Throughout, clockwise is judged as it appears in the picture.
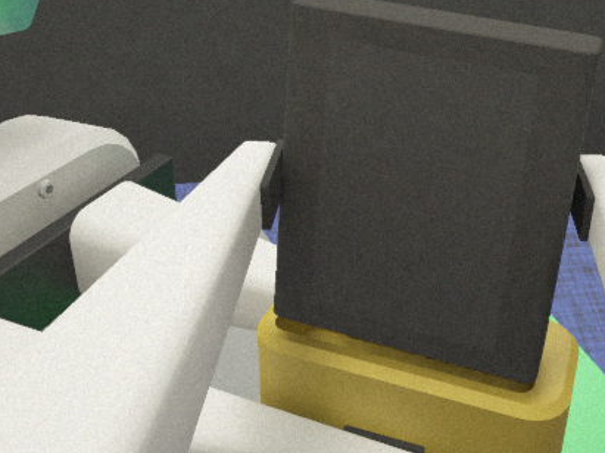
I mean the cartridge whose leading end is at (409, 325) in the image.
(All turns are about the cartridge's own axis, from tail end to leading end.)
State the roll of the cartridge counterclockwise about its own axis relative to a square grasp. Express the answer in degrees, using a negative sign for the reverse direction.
-17
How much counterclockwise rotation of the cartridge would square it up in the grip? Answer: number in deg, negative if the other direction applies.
17
